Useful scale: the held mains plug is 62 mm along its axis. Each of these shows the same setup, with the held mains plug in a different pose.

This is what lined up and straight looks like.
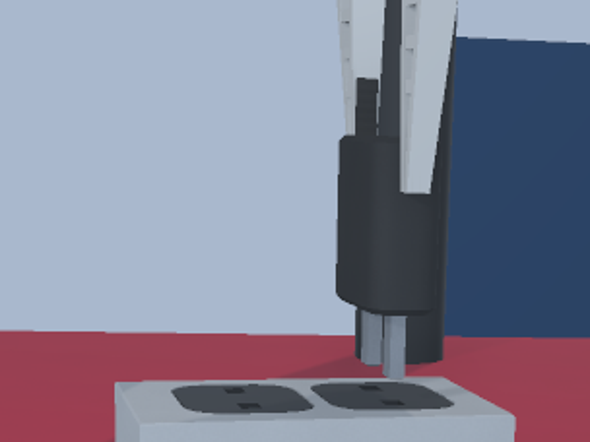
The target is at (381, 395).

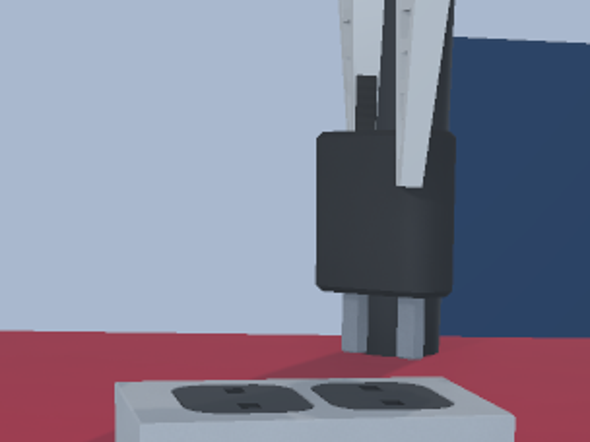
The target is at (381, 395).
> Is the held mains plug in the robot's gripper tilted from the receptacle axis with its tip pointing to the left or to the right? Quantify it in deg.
1° right
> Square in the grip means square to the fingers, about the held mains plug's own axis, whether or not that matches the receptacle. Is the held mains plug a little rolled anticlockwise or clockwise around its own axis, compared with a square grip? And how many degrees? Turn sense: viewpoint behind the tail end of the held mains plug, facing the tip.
30° anticlockwise
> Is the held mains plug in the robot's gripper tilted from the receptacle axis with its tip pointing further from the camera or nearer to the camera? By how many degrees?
3° nearer

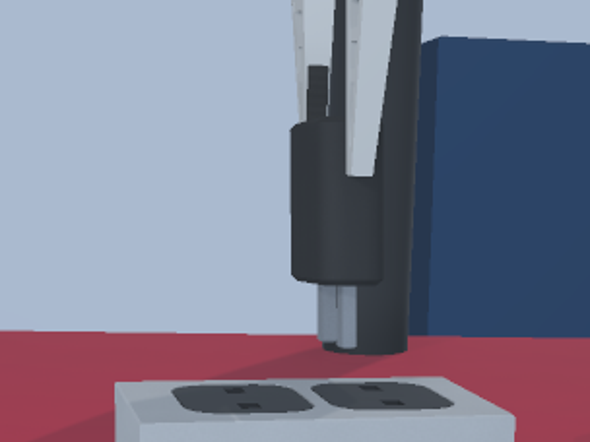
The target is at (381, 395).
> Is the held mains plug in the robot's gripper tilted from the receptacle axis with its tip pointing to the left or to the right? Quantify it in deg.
2° right
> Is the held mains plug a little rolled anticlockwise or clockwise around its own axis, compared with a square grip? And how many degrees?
0°
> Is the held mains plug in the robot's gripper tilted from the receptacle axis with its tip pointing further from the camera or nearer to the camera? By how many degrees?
3° nearer

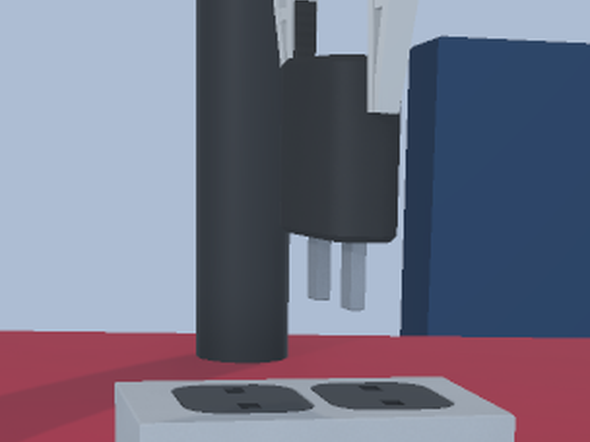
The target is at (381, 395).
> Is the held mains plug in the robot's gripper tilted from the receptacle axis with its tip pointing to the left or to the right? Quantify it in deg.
0°
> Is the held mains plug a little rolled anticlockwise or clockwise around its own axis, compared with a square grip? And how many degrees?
1° clockwise
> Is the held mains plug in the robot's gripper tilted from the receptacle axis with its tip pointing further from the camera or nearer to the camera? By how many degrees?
0°

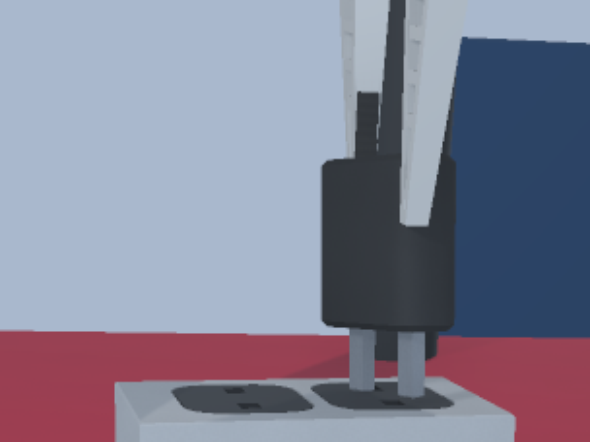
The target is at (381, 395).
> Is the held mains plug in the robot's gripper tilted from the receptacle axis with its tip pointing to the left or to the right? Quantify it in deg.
2° right
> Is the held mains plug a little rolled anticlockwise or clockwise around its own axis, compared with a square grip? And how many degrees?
20° anticlockwise
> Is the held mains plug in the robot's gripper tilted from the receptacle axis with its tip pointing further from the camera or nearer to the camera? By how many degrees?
5° nearer

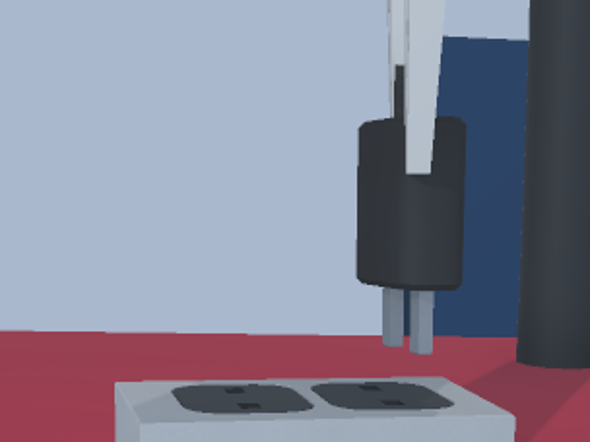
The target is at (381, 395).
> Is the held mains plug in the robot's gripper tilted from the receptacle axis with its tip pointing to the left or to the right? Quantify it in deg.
1° right
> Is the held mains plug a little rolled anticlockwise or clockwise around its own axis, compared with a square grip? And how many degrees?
16° anticlockwise
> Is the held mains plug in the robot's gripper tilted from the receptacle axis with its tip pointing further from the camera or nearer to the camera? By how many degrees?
3° nearer

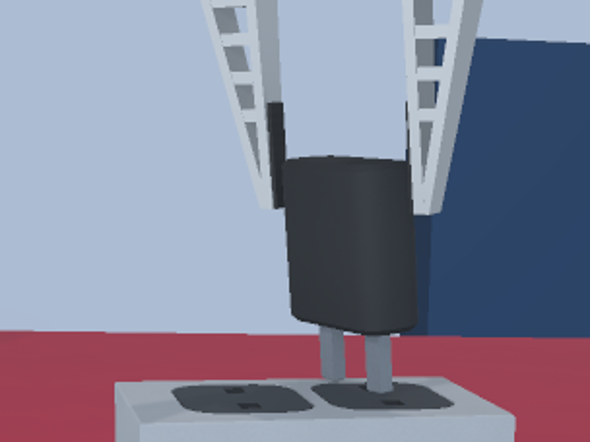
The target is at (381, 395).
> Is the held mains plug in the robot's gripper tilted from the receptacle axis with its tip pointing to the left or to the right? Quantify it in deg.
4° right
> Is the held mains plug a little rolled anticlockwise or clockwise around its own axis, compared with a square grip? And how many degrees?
20° clockwise
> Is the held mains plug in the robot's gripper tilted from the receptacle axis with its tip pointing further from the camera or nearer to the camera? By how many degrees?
4° further

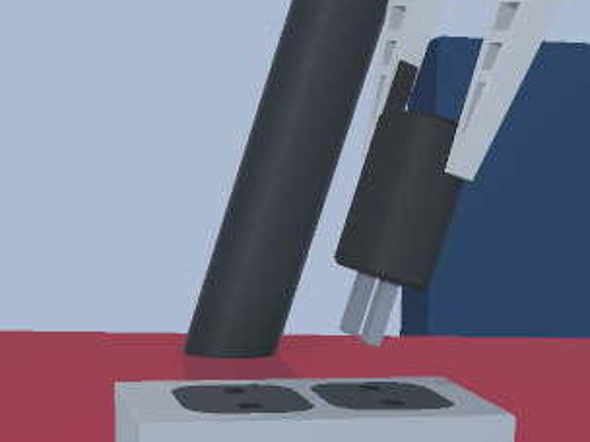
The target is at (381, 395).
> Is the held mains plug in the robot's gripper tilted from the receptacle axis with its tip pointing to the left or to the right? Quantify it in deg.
16° left
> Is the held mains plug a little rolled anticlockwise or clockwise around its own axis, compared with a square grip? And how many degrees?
10° clockwise
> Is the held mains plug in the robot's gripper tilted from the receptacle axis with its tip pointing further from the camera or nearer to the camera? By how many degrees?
5° nearer
